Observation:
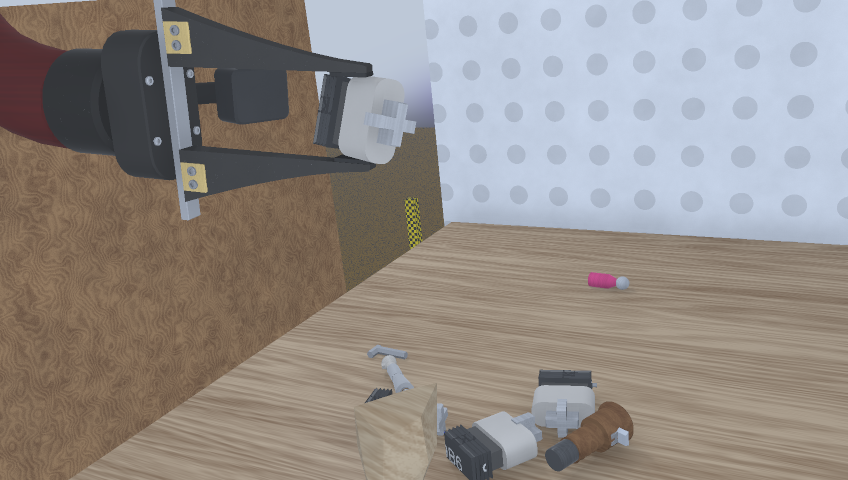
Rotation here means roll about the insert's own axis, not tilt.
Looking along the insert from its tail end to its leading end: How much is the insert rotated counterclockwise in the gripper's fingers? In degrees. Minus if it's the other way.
15
